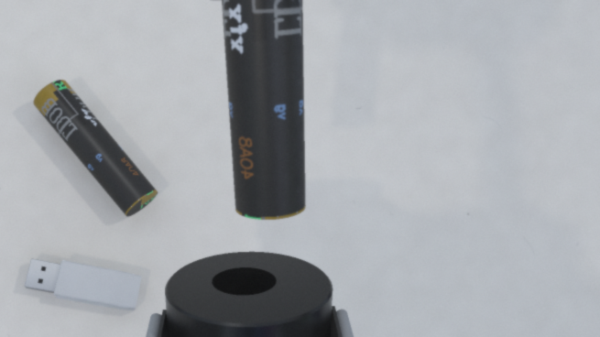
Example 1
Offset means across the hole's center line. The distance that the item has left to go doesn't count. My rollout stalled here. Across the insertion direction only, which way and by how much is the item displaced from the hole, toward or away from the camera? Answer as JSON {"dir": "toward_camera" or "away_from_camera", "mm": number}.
{"dir": "toward_camera", "mm": 7.2}

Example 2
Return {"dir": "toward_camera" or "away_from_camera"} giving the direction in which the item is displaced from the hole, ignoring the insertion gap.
{"dir": "toward_camera"}

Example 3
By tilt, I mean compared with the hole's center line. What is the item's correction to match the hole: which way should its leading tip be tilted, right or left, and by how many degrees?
Left, 2.4 degrees

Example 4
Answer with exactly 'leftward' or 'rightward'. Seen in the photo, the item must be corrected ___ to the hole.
leftward
